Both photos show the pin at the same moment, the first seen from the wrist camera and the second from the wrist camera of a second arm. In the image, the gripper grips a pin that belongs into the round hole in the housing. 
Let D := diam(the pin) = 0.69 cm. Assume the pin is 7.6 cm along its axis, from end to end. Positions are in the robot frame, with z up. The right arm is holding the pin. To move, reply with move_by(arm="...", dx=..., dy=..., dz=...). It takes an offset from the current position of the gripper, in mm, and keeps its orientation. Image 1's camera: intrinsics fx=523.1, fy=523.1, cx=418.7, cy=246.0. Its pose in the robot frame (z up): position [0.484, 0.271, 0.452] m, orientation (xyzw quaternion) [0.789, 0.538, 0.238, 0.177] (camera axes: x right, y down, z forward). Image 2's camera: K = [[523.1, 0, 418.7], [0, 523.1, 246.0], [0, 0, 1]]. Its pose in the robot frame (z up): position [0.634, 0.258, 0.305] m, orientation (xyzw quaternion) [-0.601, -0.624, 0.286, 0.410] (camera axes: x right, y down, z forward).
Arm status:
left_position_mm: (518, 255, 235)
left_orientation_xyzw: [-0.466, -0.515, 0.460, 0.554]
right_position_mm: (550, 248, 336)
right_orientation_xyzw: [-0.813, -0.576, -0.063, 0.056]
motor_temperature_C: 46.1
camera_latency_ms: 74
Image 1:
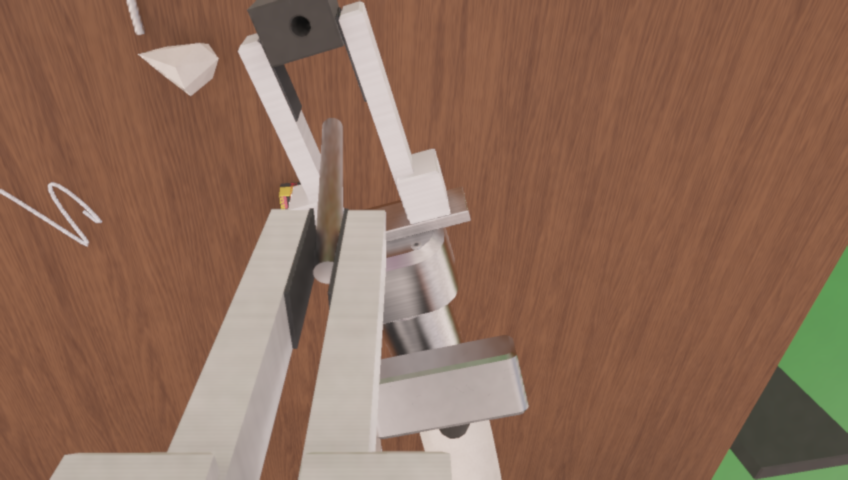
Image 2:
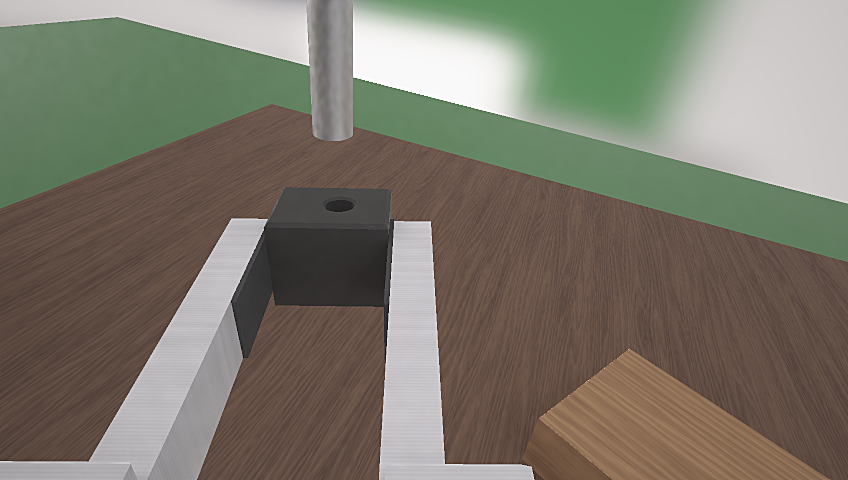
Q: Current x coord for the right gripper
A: 550
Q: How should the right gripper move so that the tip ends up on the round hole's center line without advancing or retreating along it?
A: move_by(arm="right", dx=-29, dy=-2, dz=0)
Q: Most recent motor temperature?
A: 46.1 C
